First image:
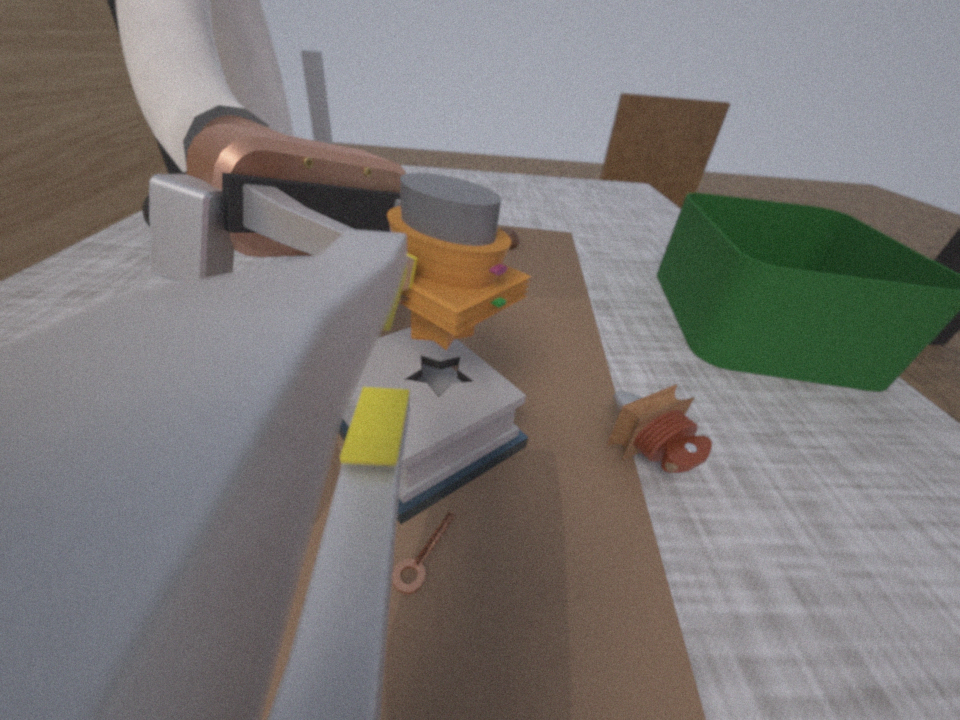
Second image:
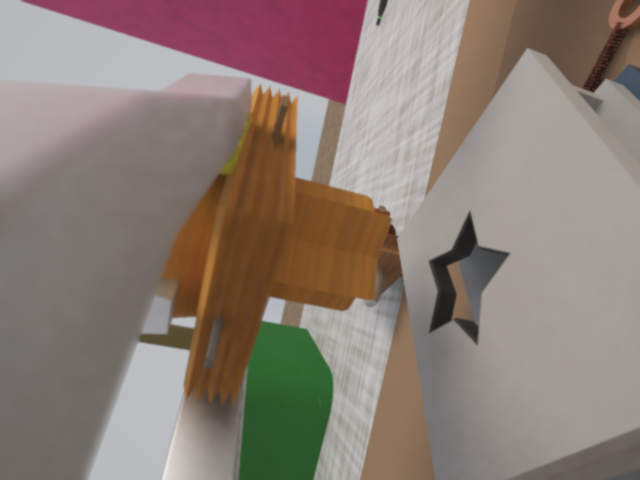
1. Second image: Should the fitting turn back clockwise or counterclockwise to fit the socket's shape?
clockwise
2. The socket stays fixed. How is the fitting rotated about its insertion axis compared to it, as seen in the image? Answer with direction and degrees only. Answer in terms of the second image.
counterclockwise 11 degrees
